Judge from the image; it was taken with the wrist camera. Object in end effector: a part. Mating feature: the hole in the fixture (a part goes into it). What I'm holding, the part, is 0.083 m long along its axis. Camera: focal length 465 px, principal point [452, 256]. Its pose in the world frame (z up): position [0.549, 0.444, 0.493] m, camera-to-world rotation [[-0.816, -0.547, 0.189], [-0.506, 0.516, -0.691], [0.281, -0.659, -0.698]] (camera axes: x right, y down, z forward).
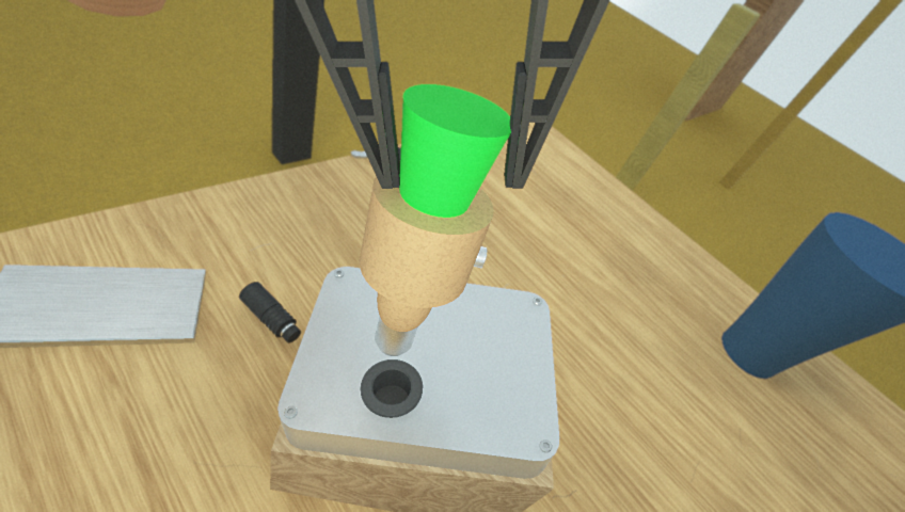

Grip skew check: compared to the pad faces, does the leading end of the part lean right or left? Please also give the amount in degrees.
left, 15 degrees
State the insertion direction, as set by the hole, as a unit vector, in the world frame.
[-0.15, -0.08, -0.99]
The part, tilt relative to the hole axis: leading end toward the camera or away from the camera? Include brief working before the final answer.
Leading end at [392, 344]
50 mm back along its center line: [426, 225]
If it were straight, that would be at [396, 234]
The difference has a component of 12.9 px away from the camera
At about 2.62 px/mm, that's 12.9 / 2.62 = 4.9 mm
Its tail end leans asin(4.9 / 50) = 6° that way, so its leading end points toward the camera
Answer: toward
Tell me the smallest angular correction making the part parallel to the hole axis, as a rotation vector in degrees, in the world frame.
[-10, 4, 1]
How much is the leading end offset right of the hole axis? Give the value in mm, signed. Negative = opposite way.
-0.5
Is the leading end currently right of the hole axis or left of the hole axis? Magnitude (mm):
left, 0.5 mm
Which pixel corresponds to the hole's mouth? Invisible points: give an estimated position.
[392, 385]
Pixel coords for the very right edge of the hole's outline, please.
[411, 386]
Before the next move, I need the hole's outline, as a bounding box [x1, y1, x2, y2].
[372, 368, 411, 403]
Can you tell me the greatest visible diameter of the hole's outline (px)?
39 px
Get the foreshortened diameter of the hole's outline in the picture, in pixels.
35 px
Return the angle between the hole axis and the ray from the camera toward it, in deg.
28 degrees
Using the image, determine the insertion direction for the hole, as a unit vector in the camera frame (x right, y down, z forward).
[-0.12, 0.69, 0.71]
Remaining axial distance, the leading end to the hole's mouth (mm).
28.9 mm
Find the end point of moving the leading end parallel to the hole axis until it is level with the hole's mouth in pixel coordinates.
[390, 387]
